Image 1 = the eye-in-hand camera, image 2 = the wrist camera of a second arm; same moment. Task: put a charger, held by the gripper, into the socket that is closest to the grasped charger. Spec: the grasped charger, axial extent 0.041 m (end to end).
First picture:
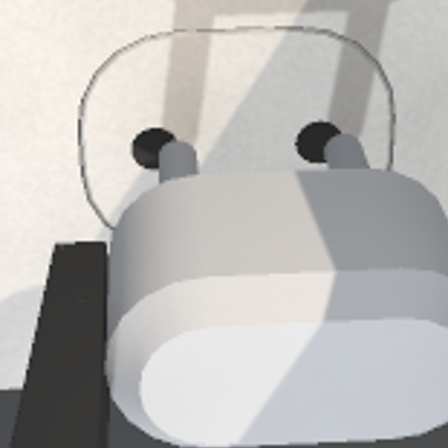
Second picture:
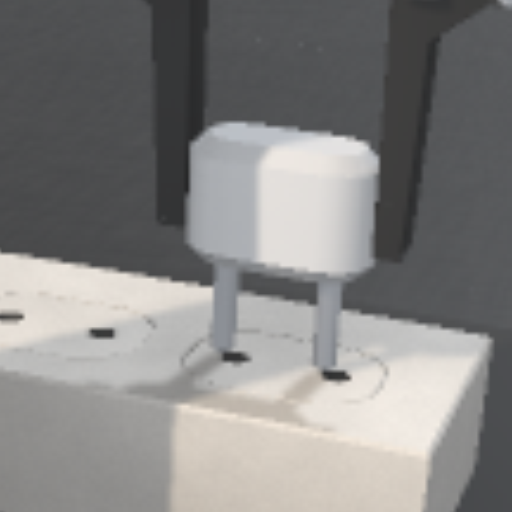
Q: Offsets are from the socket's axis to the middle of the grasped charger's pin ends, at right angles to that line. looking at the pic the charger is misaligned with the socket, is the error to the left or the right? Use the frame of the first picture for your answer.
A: to the right

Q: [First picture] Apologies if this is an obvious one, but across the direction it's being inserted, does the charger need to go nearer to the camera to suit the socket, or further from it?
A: nearer

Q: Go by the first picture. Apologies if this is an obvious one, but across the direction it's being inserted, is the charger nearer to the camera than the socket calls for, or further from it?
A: further
